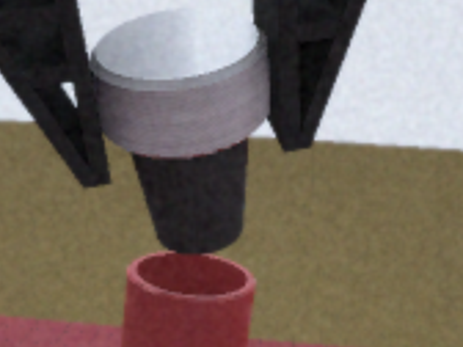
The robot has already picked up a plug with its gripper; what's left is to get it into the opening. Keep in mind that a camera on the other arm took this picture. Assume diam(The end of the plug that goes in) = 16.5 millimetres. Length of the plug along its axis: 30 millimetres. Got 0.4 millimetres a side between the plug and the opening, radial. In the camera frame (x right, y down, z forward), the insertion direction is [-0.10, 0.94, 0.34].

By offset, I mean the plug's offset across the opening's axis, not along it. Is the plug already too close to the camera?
Yes
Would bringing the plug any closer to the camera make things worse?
Yes
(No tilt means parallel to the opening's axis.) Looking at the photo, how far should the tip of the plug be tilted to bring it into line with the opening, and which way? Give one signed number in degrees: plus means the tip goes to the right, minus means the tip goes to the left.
-11°
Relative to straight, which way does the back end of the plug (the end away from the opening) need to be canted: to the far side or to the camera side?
Far side
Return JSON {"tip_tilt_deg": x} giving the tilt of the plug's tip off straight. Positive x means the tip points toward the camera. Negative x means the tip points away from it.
{"tip_tilt_deg": -18}
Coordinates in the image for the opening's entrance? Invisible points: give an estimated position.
[191, 273]
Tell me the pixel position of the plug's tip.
[199, 228]
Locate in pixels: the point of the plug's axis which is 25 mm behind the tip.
[180, 76]
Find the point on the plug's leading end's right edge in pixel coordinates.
[243, 226]
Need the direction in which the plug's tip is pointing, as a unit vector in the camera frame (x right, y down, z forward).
[0.11, 0.79, 0.60]
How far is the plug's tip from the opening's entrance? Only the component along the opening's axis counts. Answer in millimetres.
8.2 mm
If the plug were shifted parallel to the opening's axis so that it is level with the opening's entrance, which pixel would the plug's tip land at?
[194, 279]
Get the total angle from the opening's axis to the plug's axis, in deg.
21°
